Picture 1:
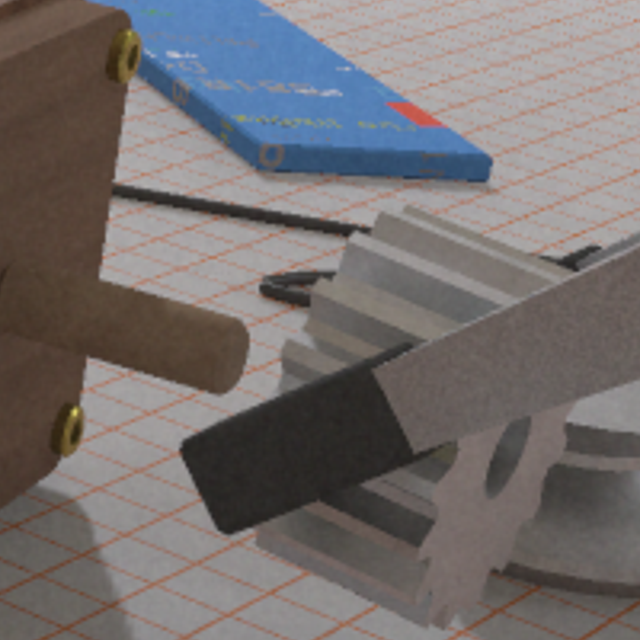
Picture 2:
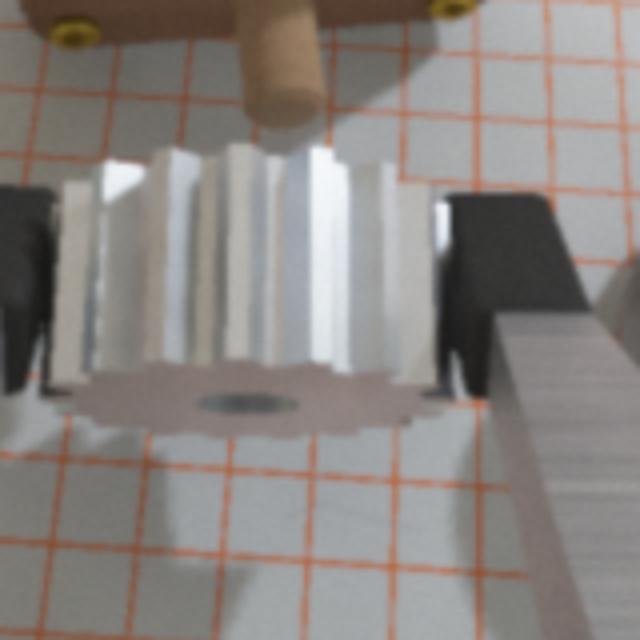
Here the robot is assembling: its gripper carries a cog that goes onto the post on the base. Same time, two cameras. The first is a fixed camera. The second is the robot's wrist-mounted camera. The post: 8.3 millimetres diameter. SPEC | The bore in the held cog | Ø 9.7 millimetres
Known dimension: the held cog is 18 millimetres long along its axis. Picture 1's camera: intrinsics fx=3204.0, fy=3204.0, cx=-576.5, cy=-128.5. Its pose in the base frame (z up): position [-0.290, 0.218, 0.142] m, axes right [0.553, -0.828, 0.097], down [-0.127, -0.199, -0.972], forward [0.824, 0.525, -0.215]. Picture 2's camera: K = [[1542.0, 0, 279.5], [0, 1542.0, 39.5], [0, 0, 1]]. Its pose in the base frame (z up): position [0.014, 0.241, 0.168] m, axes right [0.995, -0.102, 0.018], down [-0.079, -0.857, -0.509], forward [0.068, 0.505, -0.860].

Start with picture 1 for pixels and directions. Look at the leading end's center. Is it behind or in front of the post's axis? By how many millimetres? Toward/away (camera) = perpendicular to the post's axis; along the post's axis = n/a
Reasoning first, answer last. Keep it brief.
Picture 1: leading end at (337, 377), post at (237, 359)
Picture 2: leading end at (250, 213), post at (286, 115)
Let g be the gap along the axis, d the offset away from picture 1's camera, and s the offset downward in picture 1
s ≈ -1.1 mm
In picture 1 it looks 9.8 mm out along the axis: 0.96 g + 0.27 d = 9.8
In picture 2 it looks -4.5 mm across the axis (right is positive): 0.91 d - 0.41 s = -4.5
Solving: g = 11.7 mm, d = -5.4 mm
Answer: in front, 5.4 mm
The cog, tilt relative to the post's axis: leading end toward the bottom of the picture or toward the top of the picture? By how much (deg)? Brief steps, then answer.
Leading end at (337, 377)
10 mm back along its center line: (430, 418)
If it were straight, that would be at (436, 406)
The difference has a component of 14.0 px toward the bottom of the picture
At about 10.16 px/mm, that's 14.0 / 10.16 = 1.4 mm
Its tail end leans asin(1.4 / 10) = 8° that way, so its leading end points toward the top of the picture
Answer: up, 8°
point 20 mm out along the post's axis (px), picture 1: (429, 415)
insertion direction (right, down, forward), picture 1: [-0.83, -0.20, 0.52]
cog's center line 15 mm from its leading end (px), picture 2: (247, 370)
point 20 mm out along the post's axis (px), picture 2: (308, 301)
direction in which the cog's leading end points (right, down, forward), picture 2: [0.01, -0.91, 0.41]
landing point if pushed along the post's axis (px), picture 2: (239, 105)
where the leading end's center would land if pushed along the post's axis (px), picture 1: (226, 345)
